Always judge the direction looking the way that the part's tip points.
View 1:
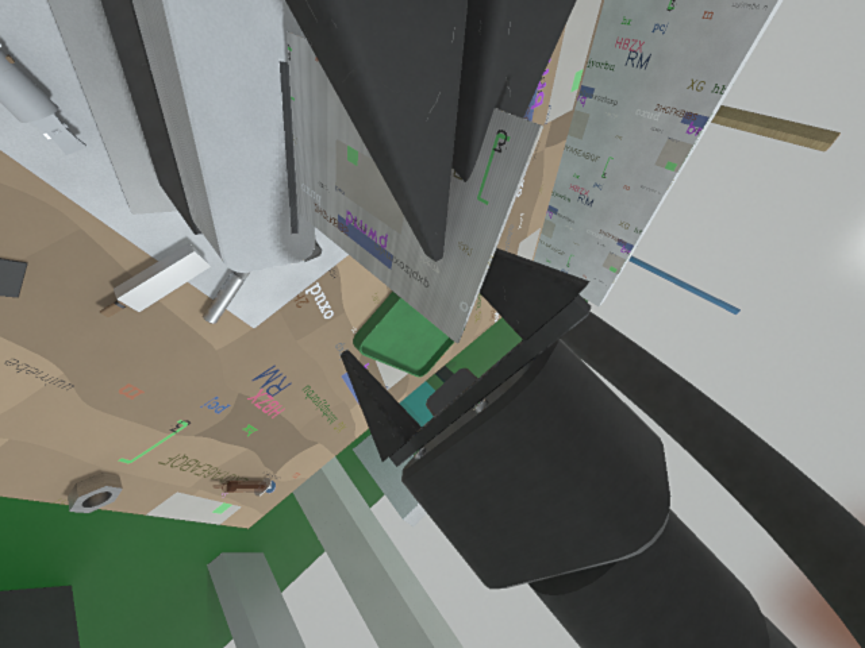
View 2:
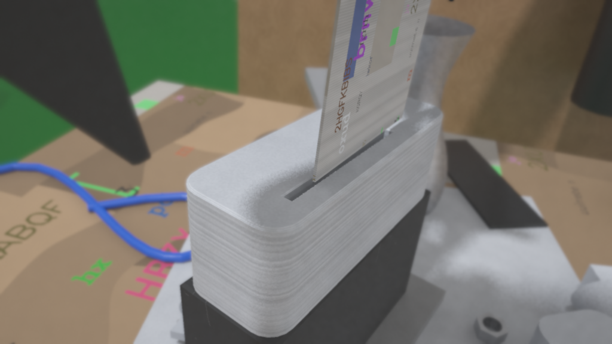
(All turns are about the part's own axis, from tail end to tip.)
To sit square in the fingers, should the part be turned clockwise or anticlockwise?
Anticlockwise

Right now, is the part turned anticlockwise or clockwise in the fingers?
Clockwise

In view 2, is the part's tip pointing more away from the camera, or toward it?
Away
